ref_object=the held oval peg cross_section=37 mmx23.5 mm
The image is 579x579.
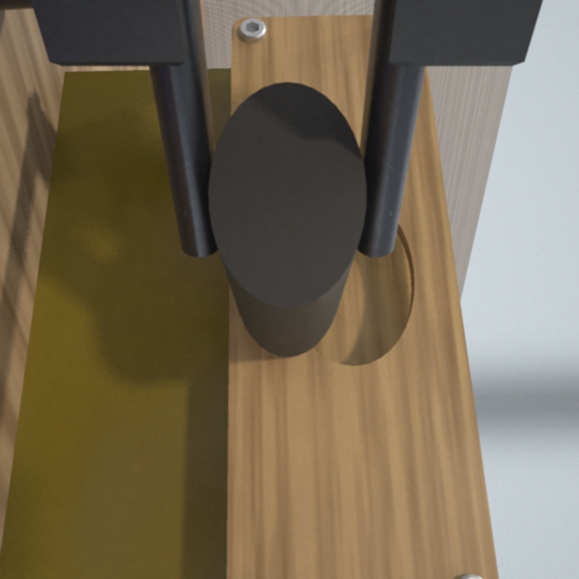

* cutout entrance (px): (348,271)
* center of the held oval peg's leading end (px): (287,271)
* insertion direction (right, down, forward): [0.00, 0.35, 0.94]
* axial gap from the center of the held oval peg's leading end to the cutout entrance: 3 mm
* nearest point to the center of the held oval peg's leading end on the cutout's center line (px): (349,267)
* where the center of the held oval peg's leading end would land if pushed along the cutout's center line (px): (287,276)
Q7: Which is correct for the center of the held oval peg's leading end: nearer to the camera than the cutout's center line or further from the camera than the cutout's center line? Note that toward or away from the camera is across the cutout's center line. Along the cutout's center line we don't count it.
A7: nearer
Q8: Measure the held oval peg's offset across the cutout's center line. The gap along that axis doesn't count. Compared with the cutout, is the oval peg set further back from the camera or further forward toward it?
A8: Further forward
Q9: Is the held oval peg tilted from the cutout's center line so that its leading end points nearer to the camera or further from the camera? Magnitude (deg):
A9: further, 3.6 degrees
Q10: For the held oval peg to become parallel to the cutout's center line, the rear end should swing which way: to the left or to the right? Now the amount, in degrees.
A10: left, 0.5 degrees
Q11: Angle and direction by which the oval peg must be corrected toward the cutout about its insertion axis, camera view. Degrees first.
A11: 1.6° counterclockwise
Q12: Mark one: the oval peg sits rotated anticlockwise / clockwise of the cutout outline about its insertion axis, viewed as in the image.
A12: clockwise
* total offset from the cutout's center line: 13 mm
